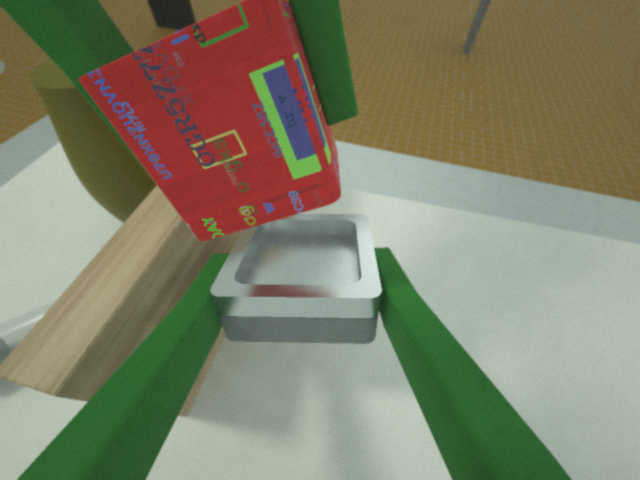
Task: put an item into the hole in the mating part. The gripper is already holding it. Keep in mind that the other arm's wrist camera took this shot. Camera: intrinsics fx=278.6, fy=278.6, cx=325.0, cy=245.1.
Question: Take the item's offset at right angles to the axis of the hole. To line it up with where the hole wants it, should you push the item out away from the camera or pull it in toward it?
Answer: Push out

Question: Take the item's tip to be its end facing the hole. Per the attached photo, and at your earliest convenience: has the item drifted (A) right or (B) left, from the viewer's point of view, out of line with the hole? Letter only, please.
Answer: B

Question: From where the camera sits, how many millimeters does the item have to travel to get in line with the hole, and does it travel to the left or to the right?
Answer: 7.2 mm, to the right

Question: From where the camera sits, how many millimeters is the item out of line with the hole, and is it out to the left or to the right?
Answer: 7.2 mm, to the left

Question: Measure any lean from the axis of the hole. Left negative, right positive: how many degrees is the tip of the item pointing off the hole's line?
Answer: 17°

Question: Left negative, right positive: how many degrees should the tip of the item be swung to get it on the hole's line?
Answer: -17°

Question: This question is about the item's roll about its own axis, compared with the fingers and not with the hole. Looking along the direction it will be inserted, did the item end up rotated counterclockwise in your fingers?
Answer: No

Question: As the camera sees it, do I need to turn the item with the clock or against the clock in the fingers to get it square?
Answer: against

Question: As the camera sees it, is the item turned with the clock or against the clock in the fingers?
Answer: with
